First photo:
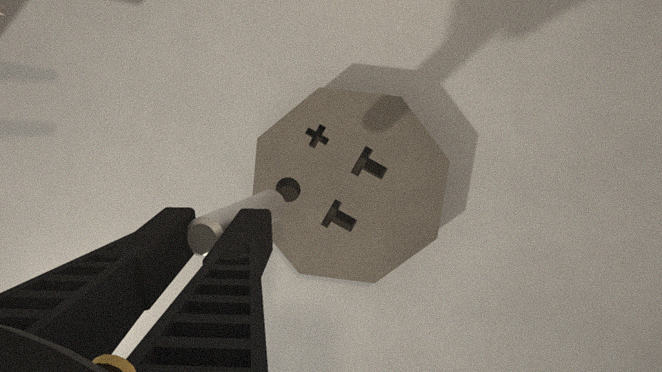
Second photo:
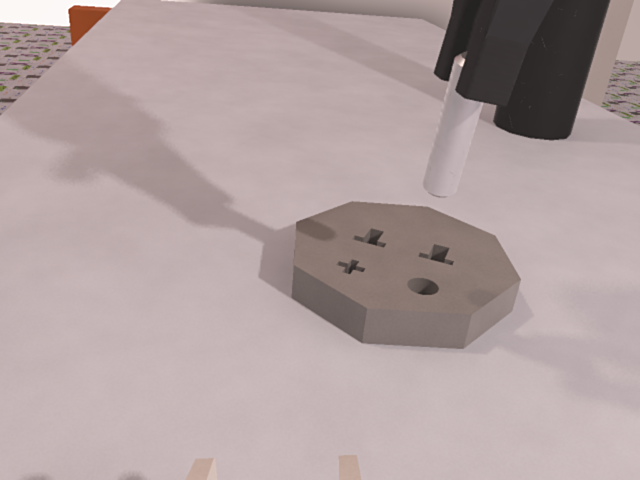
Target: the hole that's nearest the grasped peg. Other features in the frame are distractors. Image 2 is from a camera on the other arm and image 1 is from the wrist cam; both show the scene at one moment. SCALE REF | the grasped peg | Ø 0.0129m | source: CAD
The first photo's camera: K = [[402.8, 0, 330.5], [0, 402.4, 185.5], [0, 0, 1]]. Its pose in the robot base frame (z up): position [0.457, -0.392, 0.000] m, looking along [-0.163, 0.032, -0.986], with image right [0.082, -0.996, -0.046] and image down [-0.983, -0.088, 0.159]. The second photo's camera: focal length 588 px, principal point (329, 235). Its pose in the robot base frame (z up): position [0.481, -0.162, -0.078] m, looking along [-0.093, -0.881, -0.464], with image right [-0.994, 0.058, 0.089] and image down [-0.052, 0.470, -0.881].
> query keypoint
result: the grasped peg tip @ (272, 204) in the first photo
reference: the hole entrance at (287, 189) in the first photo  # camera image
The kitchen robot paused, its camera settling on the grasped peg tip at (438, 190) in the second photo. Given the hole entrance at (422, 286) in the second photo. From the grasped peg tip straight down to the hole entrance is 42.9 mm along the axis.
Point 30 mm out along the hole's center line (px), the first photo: (277, 201)
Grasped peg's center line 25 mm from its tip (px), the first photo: (244, 218)
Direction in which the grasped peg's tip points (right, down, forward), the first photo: [0.25, -0.15, 0.96]
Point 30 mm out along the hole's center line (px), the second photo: (435, 220)
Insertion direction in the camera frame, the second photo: [-0.09, 0.88, 0.46]
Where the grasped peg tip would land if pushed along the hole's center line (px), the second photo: (420, 286)
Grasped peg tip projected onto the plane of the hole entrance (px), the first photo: (288, 187)
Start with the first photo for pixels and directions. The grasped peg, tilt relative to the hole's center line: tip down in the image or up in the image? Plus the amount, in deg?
0 deg
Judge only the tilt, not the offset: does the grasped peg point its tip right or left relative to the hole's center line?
Right
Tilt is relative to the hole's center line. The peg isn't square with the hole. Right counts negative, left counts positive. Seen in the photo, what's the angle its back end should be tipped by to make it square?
-12°
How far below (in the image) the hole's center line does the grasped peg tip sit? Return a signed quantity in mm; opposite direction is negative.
-1.2
